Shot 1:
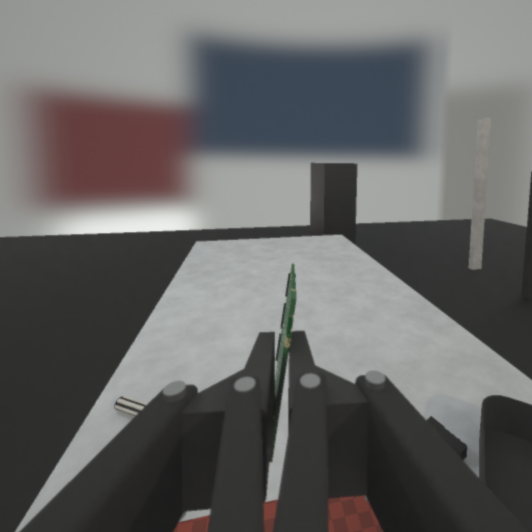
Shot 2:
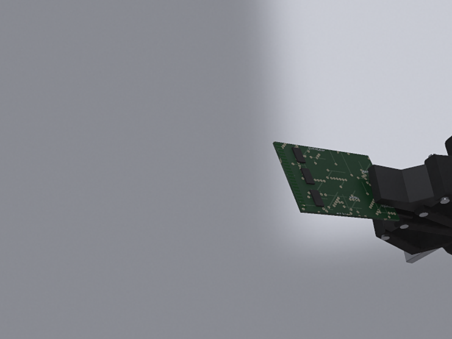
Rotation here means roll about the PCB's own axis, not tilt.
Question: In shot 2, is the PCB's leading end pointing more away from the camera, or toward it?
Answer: Toward
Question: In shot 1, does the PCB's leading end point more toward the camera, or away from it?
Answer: Away
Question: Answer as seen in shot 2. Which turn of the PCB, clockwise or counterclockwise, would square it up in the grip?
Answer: Clockwise
